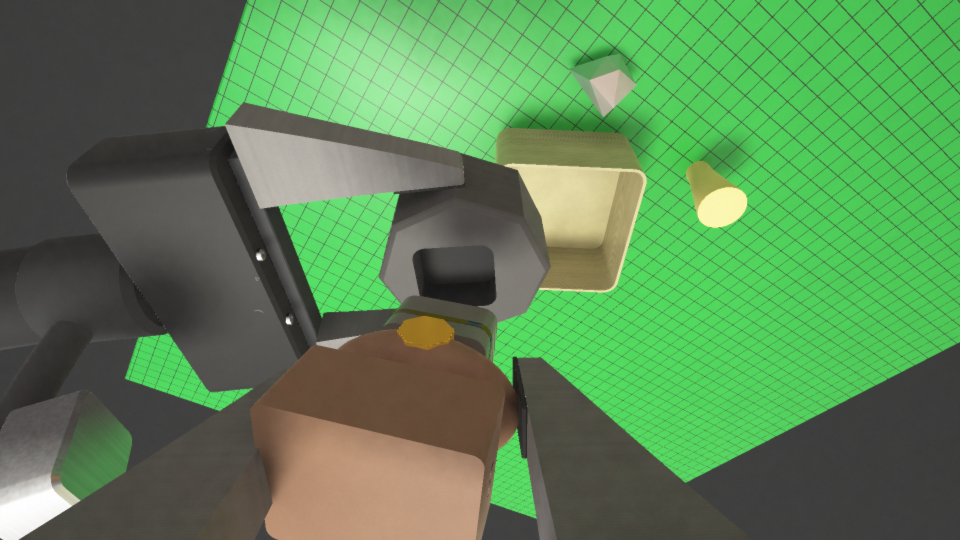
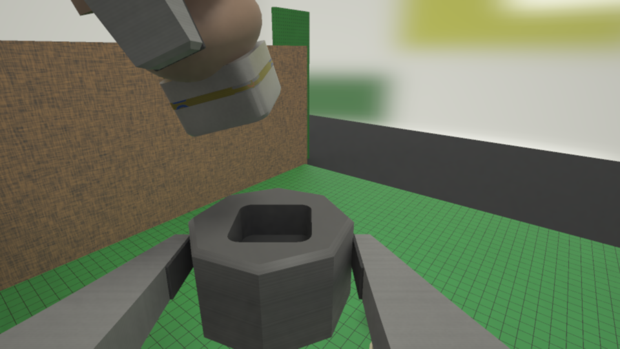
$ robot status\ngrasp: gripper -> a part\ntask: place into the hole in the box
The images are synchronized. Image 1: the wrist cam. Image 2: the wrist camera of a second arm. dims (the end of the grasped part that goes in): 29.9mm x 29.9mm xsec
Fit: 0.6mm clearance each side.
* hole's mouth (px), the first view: (455, 278)
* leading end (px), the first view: (448, 341)
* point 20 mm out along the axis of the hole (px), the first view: (453, 314)
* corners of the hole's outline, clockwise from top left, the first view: (410, 249), (492, 244), (497, 305), (422, 309)
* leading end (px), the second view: (237, 112)
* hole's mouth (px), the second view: (272, 221)
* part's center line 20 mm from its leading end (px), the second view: (213, 55)
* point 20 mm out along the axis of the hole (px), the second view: (270, 174)
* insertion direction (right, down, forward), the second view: [0.00, 0.94, 0.34]
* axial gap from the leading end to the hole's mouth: 43.3 mm
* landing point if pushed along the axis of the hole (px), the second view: (246, 220)
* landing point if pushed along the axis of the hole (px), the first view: (453, 257)
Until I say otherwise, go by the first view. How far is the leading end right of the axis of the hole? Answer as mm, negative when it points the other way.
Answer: -1.3
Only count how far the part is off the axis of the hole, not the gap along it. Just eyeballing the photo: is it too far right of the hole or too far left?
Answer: It's too far left.
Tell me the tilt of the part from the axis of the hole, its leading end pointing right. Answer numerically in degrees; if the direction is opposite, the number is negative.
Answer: 14
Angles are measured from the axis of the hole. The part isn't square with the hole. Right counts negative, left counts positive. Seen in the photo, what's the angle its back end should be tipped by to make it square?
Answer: -14°
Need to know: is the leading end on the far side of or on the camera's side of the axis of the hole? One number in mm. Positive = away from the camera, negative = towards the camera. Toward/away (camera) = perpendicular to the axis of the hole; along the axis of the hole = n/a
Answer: -10.7
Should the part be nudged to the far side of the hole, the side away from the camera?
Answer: Yes
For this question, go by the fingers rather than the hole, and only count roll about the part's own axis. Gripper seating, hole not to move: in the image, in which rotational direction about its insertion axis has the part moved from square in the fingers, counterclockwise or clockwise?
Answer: Clockwise
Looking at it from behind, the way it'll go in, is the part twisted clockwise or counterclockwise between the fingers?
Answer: clockwise
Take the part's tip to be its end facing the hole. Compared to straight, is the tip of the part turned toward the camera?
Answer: No
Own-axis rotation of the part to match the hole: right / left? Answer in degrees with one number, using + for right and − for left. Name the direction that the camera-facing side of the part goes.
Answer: -8
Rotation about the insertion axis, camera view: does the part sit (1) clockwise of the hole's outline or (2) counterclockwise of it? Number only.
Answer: 1
